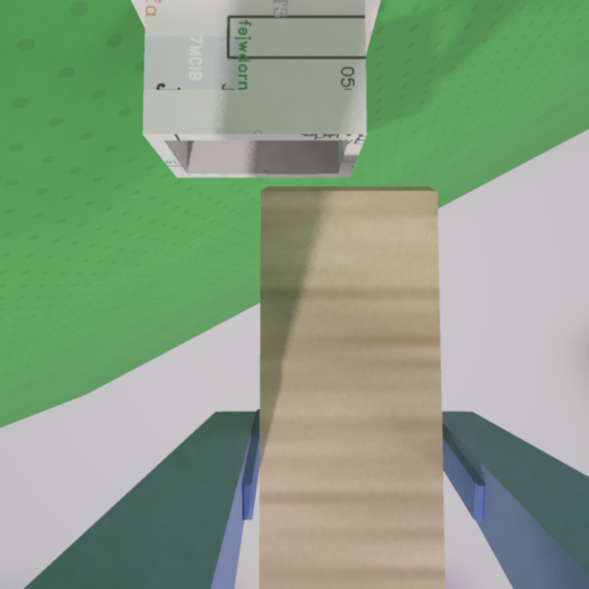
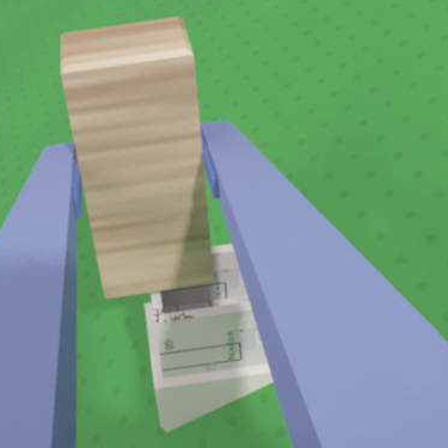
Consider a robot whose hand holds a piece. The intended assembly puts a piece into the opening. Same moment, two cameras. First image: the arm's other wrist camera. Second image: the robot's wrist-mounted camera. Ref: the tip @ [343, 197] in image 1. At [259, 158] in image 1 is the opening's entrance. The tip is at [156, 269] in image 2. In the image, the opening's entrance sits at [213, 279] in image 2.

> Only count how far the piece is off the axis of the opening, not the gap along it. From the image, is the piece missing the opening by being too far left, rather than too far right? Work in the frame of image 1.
No

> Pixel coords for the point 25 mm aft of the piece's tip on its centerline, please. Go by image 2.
[146, 196]

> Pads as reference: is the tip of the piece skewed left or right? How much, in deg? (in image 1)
0 degrees

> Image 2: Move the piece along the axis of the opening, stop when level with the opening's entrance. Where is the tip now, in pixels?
[159, 287]

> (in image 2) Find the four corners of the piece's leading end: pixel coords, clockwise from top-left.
[106, 256], [200, 242], [209, 283], [109, 297]

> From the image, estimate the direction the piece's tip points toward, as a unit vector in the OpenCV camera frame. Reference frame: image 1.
[0.00, -1.00, 0.07]

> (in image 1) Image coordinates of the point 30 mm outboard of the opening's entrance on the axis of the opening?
[258, 333]

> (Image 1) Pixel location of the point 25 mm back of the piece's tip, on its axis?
[344, 344]

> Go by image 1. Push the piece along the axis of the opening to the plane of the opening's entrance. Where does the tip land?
[343, 157]

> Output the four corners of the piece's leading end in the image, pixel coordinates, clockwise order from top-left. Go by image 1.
[268, 186], [428, 186], [408, 206], [271, 206]

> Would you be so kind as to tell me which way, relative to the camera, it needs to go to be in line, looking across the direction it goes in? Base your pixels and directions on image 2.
Away from the camera

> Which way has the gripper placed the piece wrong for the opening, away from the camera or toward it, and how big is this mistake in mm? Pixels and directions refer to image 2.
Toward the camera, 1.1 mm.
